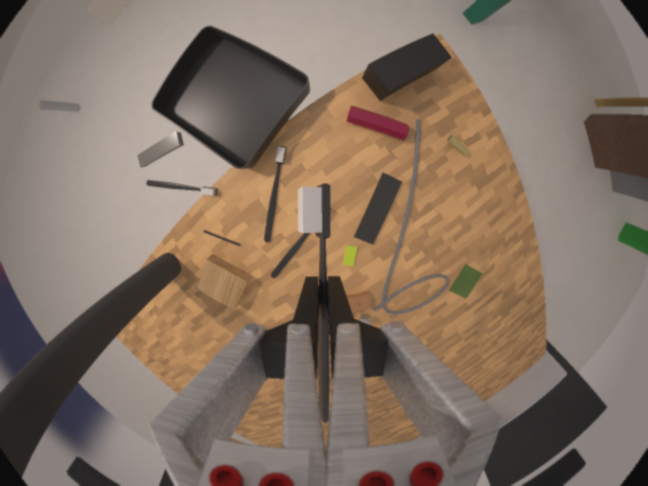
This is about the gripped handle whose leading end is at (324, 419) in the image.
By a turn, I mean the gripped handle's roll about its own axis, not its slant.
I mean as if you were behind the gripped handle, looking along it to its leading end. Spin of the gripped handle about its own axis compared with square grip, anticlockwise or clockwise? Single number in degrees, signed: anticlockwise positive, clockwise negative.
19.2
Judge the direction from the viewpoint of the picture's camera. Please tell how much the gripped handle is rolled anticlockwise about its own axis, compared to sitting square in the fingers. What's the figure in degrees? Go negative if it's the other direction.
19.2
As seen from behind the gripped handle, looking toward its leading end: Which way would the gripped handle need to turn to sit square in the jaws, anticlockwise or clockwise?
clockwise
